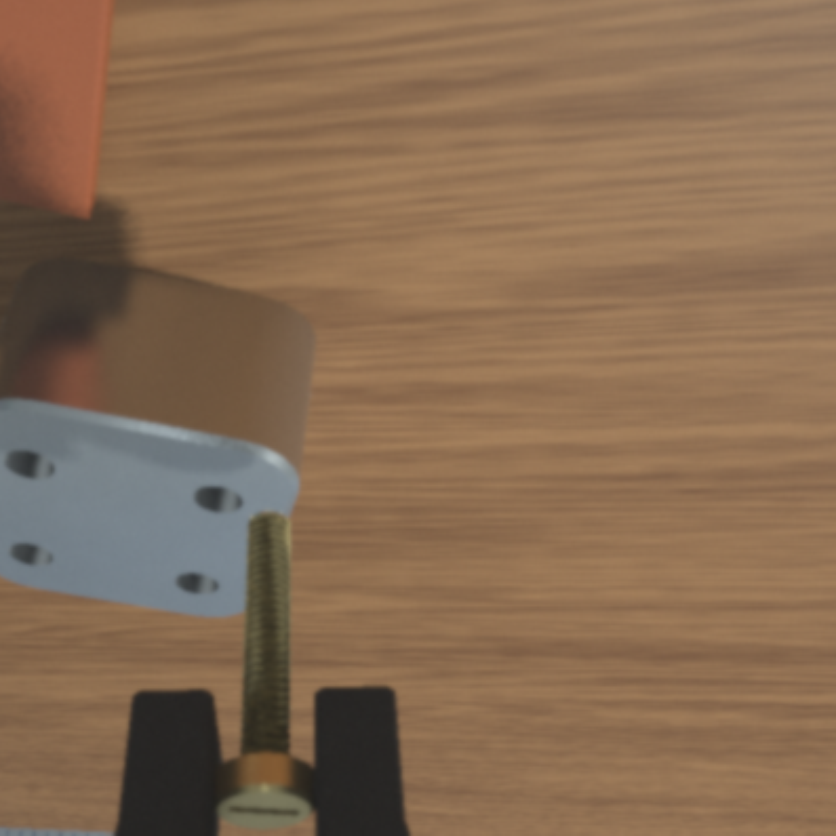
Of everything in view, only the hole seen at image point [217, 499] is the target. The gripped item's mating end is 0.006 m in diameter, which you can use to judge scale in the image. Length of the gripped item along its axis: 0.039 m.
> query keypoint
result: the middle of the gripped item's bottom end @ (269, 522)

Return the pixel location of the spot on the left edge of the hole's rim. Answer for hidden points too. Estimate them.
(193, 496)

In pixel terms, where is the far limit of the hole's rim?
(216, 512)

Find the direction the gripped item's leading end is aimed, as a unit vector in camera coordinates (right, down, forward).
[-0.02, -0.70, 0.71]

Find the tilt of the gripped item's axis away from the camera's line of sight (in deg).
54°

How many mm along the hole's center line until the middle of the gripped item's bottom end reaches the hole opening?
9.1 mm

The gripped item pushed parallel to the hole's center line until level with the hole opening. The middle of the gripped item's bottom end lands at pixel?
(276, 467)

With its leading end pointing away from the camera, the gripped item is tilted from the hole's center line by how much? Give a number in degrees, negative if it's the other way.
6

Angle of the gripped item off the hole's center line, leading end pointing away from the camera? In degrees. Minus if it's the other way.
6

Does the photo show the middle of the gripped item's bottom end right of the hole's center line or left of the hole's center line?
Right

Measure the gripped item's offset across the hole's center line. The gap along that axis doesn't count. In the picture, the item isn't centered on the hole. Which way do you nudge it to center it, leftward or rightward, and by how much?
Leftward, 7.7 mm

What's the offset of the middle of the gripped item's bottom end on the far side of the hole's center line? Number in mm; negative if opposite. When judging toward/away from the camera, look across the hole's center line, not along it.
-11.1

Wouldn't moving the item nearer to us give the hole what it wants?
No
